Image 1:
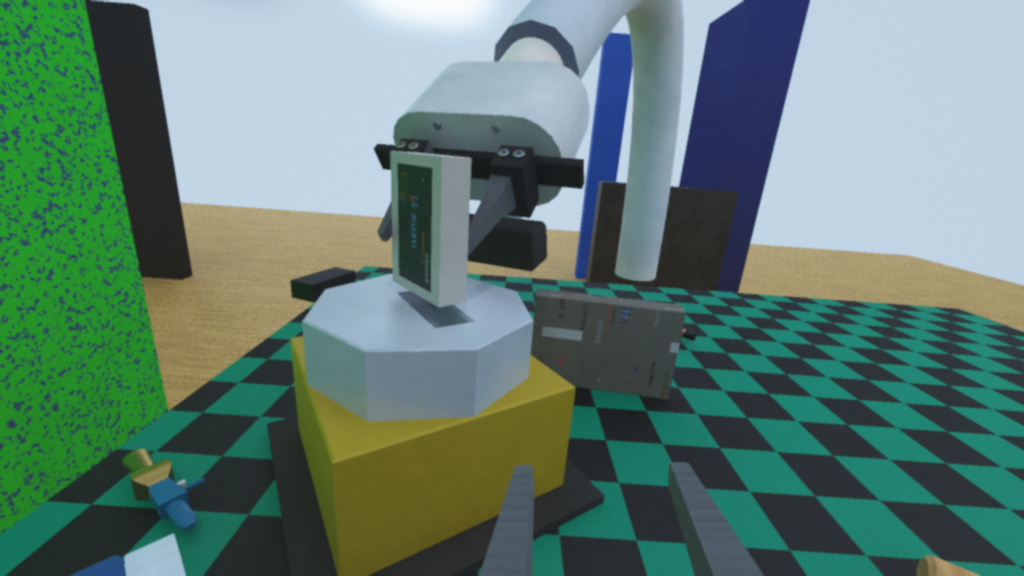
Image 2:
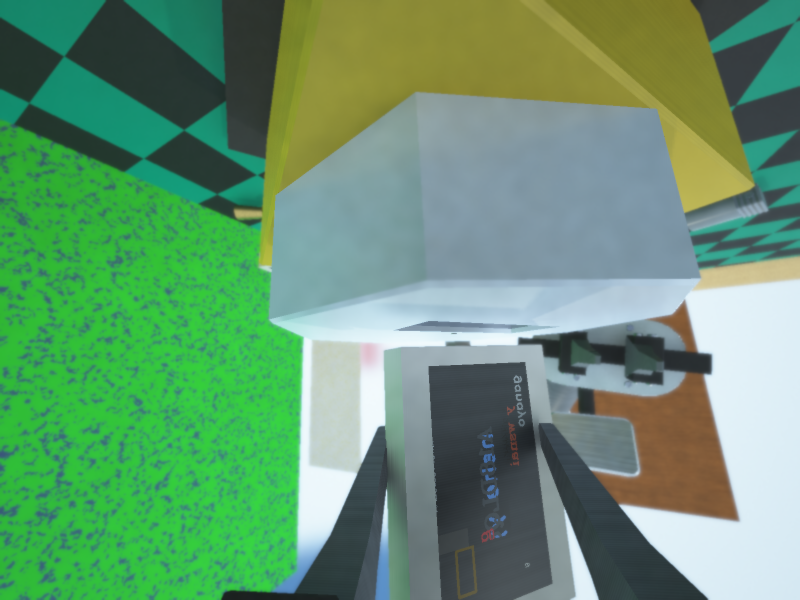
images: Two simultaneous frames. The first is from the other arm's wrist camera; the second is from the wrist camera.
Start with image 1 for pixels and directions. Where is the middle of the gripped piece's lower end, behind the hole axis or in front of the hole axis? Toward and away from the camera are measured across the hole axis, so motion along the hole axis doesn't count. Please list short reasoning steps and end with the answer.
Image 1: leading end at (427, 291), hole at (432, 305)
Image 2: leading end at (463, 347), hole at (479, 328)
Let g be the gap along the axis, d the offset away from image 1's camera, and s the offset to the right in image 1
s ≈ -2.9 mm
In image 1 it looks 7.3 mm out along the axis: 0.94 g + 0.35 d = 7.3
In image 2 it looks 5.2 mm out along the axis: 0.99 g - 0.1 d - 0.04 s = 5.2
Solving: g = 5.7 mm, d = 5.6 mm
=> behind
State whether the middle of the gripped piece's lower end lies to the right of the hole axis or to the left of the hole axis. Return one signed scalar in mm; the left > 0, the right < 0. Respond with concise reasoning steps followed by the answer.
Leading end at (427, 291), hole at (432, 305)
Gap along the axis ≈ 5.6 mm
Pushed straight in, it lands at (427, 301)
Its miss has a component of 6.0 px to the left
Scale that way ≈ 2.07 px/mm
Offset = 6.0 / 2.07 = 2.9 mm
=> +2.9
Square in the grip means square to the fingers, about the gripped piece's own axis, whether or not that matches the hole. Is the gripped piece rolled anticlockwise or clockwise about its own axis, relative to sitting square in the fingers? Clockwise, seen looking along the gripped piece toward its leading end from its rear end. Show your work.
Across its leading end, its midline runs from (413, 293) to (439, 288)
Square in the fingers, that would run from (418, 295) to (434, 287)
So it's rolled about 28° clockwise
=> clockwise
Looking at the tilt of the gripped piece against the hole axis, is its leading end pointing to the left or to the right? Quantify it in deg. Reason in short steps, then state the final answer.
Leading end at (427, 291)
50 mm back along its center line: (428, 187)
If it were straight, that would be at (428, 187)
The difference has a component of 0.0 px to the left
At about 2.23 px/mm, that's 0.0 / 2.23 = 0.0 mm
Its rear end leans asin(0.0 / 50) = 0° that way
=> 0°
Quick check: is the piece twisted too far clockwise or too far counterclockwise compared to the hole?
counterclockwise
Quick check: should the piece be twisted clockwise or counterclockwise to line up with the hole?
clockwise
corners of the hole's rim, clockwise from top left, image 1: (399, 293), (429, 289), (471, 320), (436, 326)
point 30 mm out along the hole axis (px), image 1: (433, 245)
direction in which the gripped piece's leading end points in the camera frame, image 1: [-0.07, 0.95, 0.30]
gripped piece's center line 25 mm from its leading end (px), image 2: (471, 437)
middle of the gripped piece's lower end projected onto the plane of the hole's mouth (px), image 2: (462, 328)
